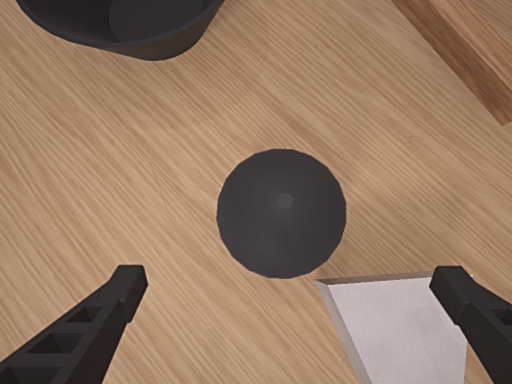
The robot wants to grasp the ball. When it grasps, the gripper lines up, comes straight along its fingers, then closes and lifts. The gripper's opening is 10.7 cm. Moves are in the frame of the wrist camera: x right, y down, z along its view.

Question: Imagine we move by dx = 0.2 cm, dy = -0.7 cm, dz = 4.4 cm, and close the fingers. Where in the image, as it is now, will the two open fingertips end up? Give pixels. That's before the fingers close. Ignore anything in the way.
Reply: [180, 238] and [383, 238]

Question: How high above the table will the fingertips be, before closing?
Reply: 3.6 cm

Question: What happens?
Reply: It's held firmly, and lifts cleanly.

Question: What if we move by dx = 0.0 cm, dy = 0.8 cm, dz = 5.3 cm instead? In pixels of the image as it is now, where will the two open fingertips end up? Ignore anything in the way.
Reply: [182, 262] and [373, 262]

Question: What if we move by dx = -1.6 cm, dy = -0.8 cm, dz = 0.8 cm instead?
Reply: [114, 249] and [378, 250]

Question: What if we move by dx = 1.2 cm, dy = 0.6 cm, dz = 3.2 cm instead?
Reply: [196, 269] and [416, 270]

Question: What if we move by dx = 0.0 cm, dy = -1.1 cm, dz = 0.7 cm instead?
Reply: [153, 243] and [420, 244]

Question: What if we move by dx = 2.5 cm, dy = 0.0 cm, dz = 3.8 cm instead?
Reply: [223, 253] and [434, 254]

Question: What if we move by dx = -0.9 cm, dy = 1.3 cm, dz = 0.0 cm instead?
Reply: [123, 309] and [407, 311]

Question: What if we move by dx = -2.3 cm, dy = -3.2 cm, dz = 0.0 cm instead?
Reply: [87, 190] and [370, 190]

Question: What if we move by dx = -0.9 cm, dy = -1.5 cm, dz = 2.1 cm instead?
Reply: [145, 229] and [382, 229]
